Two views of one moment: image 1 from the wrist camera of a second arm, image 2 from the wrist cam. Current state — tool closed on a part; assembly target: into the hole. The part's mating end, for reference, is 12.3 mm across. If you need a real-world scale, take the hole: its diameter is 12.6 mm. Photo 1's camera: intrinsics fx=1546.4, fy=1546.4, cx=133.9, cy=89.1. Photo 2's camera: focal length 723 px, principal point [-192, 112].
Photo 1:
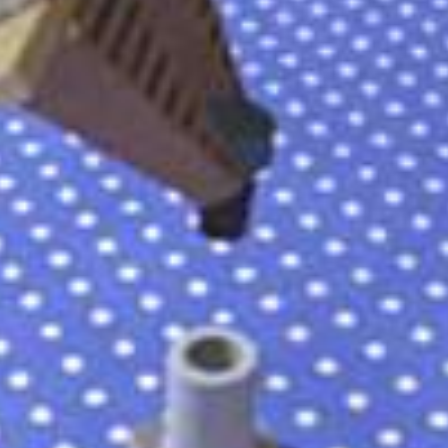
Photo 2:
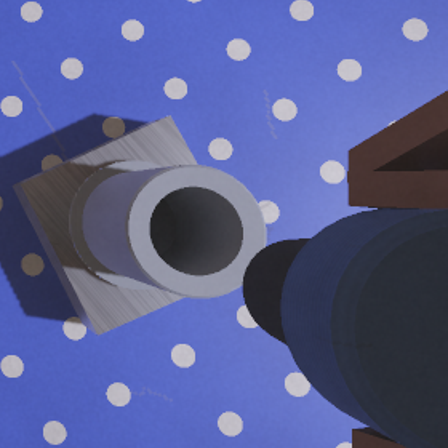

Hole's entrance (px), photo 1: [213, 354]
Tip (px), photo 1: [221, 228]
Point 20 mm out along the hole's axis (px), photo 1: [214, 279]
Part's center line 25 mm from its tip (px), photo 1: [233, 126]
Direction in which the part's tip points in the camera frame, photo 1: [-0.06, 0.86, 0.51]
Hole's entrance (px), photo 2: [195, 230]
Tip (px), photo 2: [300, 292]
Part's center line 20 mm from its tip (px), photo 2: [418, 323]
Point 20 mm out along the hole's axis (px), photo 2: [262, 238]
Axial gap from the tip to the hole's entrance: 29.5 mm
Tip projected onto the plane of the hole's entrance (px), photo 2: [191, 266]
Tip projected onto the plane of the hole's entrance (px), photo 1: [219, 340]

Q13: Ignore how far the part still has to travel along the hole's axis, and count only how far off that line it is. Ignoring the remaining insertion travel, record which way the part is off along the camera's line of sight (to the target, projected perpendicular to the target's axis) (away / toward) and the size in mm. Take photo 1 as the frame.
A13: Away, 4.9 mm

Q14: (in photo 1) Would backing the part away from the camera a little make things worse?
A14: Yes

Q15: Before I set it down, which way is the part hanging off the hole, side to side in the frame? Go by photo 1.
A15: Right

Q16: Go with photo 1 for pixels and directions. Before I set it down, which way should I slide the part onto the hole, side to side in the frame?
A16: Left

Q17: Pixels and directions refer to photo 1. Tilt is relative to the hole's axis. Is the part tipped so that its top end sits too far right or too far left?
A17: right

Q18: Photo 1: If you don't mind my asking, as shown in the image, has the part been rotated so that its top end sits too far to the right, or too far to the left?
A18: Its top end sits 4° too far to the right.

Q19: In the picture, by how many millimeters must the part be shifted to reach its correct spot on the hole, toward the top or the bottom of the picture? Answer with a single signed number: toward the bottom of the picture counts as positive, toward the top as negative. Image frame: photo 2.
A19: -5.1 mm
